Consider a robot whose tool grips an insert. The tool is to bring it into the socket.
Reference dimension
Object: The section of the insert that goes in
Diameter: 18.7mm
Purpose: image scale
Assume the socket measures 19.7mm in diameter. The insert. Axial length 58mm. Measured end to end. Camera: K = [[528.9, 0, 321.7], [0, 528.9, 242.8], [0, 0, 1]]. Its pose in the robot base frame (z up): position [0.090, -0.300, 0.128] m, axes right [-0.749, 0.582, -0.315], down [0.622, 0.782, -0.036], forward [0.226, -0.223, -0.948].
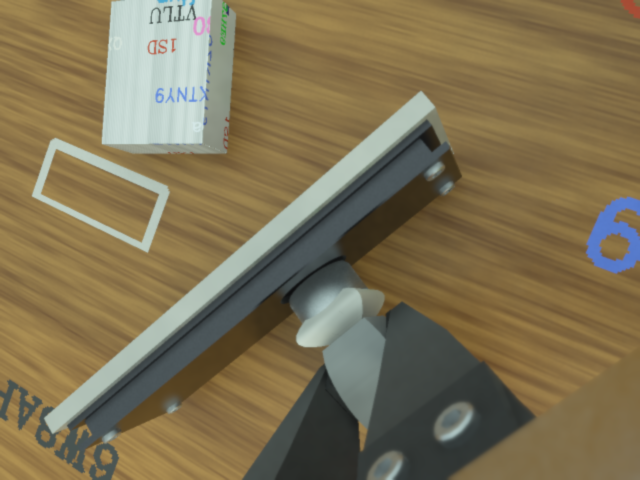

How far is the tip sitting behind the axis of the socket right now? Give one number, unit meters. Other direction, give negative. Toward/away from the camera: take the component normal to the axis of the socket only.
0.0017
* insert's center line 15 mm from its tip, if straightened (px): [352, 329]
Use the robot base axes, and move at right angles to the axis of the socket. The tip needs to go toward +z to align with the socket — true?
yes
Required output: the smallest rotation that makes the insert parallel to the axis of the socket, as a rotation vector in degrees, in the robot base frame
[-5, 0, -1]
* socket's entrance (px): [313, 279]
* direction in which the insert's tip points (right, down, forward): [-0.57, -0.76, 0.31]
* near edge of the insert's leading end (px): [312, 274]
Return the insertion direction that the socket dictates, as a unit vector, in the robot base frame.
[0.00, -1.00, 0.00]
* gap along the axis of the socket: 0.0009 m
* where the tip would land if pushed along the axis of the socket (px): [316, 279]
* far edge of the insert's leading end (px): [322, 289]
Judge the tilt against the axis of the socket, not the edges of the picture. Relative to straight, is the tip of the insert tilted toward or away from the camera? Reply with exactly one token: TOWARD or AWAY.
AWAY
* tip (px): [318, 282]
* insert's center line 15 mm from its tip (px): [352, 329]
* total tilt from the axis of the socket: 5.0 deg
